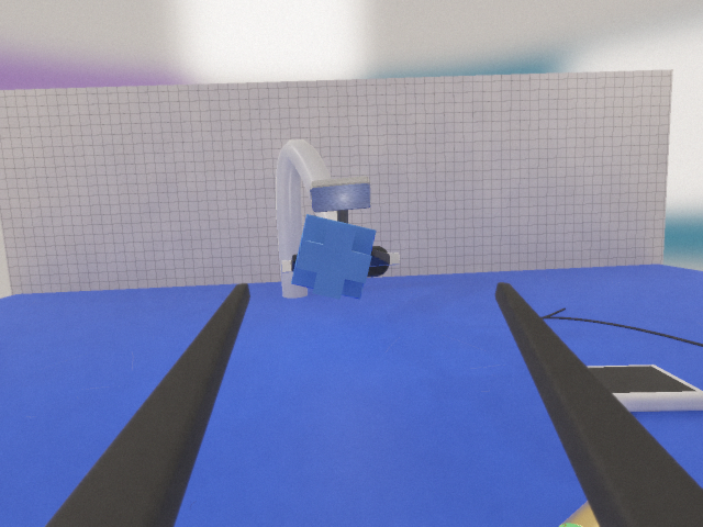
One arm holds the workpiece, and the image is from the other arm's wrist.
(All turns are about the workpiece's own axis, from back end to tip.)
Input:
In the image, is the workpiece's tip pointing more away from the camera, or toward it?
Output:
Toward
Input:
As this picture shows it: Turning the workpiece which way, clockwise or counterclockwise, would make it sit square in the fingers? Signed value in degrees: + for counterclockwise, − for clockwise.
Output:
17
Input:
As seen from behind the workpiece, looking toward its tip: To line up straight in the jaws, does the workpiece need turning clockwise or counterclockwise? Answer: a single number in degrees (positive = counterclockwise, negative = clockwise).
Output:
-17
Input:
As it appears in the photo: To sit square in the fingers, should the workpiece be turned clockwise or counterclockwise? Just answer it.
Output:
Counterclockwise
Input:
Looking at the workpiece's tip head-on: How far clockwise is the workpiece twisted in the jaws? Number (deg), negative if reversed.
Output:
17
